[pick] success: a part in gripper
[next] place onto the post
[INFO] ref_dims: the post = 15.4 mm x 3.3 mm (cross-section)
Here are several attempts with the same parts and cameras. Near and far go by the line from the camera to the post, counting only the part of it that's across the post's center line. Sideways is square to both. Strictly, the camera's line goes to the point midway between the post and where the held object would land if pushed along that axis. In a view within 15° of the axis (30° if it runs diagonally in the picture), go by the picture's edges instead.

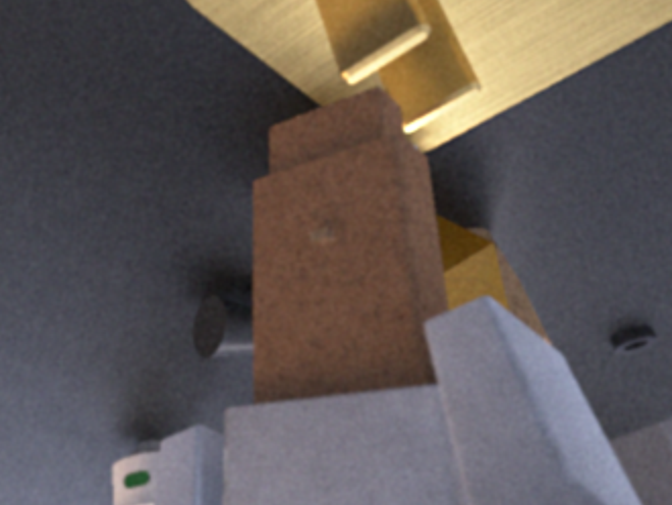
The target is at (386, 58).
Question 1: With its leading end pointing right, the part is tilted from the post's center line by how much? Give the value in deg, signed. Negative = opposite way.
11.5
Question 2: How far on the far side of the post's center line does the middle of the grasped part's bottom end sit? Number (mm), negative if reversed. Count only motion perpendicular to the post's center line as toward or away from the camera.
3.3
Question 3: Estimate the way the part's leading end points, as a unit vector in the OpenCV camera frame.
[0.02, -0.86, 0.50]

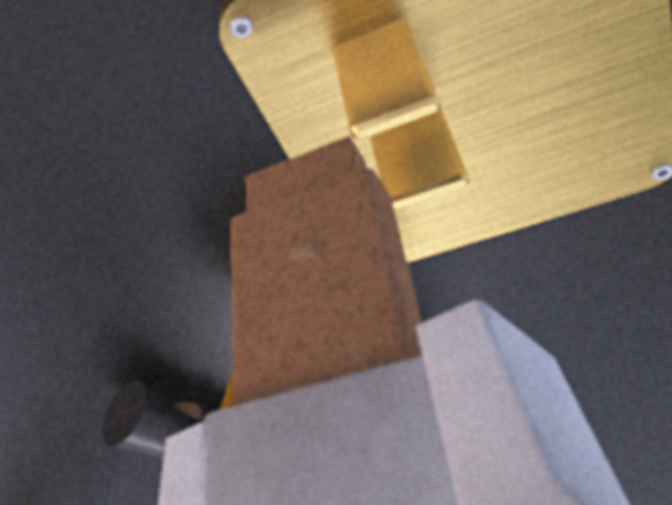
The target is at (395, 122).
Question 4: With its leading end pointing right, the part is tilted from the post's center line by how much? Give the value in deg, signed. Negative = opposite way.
0.8
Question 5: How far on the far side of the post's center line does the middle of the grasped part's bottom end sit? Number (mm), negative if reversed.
3.9
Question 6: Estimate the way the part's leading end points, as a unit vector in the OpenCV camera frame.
[0.00, -0.68, 0.73]

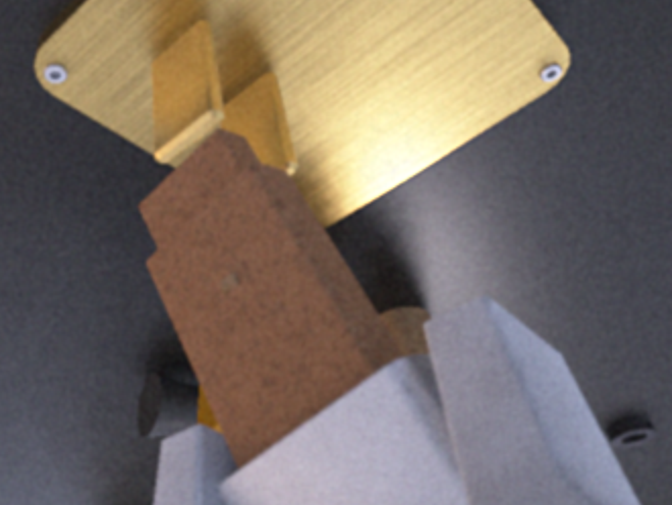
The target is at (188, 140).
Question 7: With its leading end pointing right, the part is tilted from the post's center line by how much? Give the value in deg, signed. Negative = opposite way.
-20.0
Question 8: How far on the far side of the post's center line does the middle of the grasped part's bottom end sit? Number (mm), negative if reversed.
0.1
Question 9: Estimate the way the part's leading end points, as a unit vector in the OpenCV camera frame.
[-0.43, -0.73, 0.53]

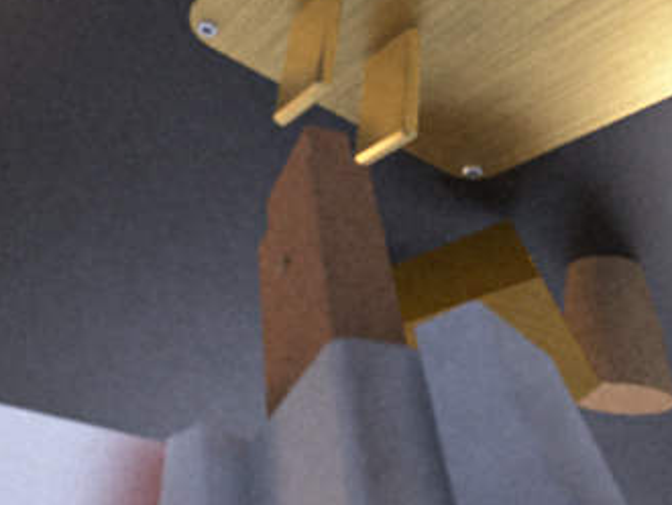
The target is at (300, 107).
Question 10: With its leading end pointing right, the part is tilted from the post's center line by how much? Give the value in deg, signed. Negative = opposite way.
-11.0
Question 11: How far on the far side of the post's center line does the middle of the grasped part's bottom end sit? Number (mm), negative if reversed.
1.9
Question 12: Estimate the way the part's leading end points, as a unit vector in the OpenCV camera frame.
[0.00, -0.68, 0.73]

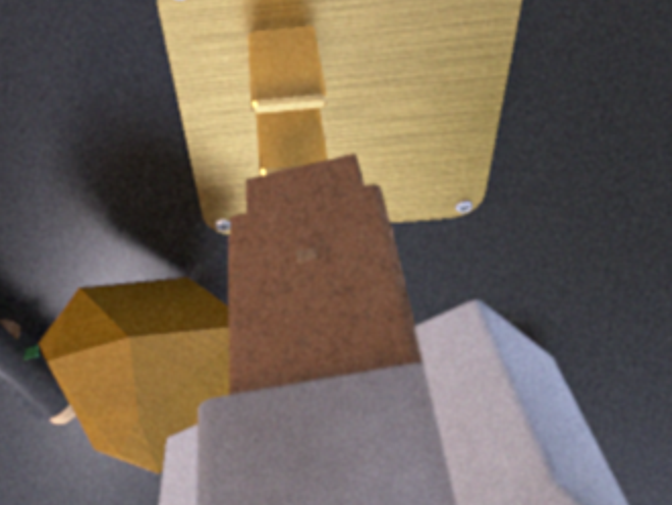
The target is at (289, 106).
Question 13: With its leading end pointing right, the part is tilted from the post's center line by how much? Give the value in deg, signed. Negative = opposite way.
0.1
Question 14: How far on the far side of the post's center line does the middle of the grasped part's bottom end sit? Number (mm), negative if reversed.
-1.4
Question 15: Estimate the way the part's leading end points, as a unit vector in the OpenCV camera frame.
[0.01, -0.64, 0.77]

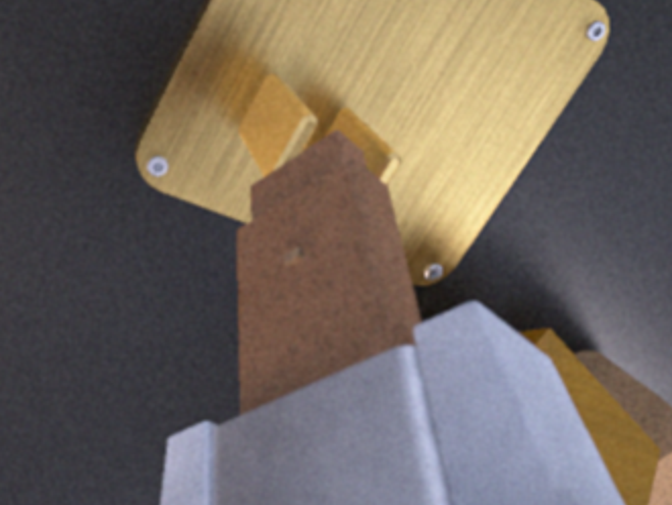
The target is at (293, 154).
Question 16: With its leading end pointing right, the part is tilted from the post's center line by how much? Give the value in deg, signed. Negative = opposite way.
10.6
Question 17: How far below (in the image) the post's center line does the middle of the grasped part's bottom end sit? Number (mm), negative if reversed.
-0.2
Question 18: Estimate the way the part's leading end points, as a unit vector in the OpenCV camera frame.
[0.00, -0.68, 0.73]

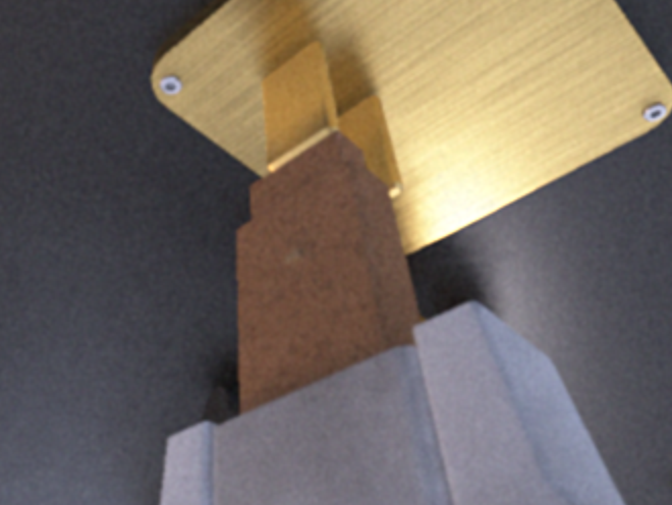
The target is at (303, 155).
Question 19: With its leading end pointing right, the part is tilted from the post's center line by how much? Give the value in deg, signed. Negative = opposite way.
0.0
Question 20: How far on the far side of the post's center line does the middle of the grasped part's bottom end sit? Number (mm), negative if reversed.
0.0
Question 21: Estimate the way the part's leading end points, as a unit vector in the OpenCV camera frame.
[0.00, -0.68, 0.73]

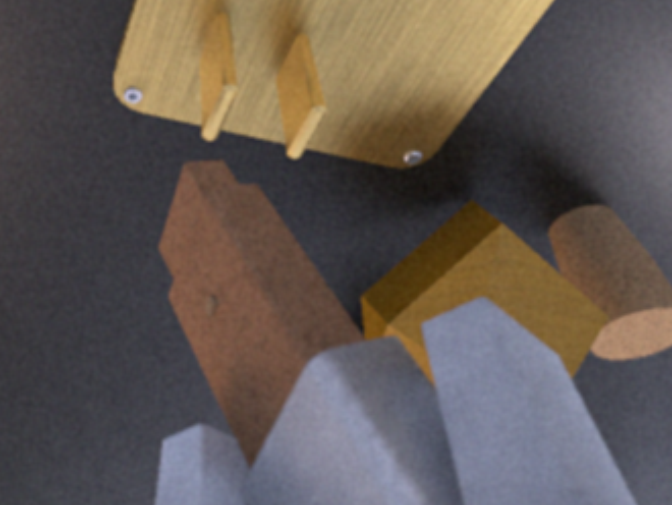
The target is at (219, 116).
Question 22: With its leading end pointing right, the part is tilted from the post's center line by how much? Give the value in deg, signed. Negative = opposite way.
-21.6
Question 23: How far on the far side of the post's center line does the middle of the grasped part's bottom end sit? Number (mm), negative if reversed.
-2.6
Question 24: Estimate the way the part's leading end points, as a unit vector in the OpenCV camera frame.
[-0.41, -0.60, 0.69]
